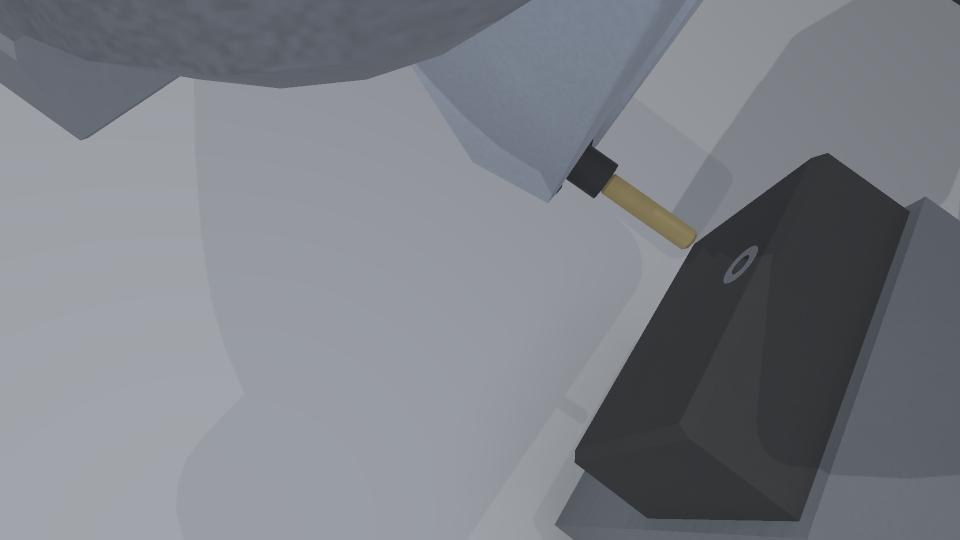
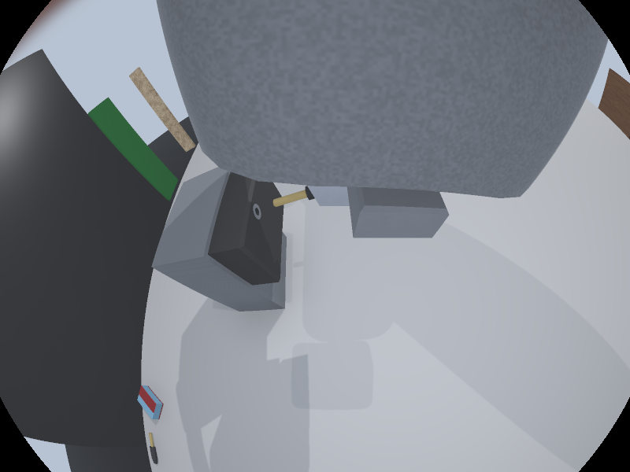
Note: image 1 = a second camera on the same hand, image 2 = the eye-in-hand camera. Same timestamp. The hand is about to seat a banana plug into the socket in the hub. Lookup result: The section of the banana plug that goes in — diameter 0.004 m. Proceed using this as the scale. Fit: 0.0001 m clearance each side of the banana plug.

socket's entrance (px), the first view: x=740, y=264
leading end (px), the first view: x=691, y=241
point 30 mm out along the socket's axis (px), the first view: x=600, y=162
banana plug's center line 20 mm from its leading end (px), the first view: x=596, y=174
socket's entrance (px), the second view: x=257, y=211
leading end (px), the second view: x=273, y=203
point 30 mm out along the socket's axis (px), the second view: x=313, y=197
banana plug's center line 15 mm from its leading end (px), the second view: x=301, y=194
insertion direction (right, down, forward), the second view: [-0.96, 0.19, 0.22]
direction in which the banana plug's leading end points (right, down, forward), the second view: [-0.95, 0.24, 0.21]
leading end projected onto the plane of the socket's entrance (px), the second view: x=257, y=207
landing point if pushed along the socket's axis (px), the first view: x=735, y=274
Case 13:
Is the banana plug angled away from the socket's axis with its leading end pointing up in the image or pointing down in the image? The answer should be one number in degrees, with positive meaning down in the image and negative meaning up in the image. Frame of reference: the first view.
-1
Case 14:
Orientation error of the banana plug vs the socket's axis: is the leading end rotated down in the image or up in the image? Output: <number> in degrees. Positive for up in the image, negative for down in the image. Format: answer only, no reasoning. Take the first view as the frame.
1
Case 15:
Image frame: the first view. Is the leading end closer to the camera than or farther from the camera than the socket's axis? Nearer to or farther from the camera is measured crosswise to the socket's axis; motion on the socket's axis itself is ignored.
closer
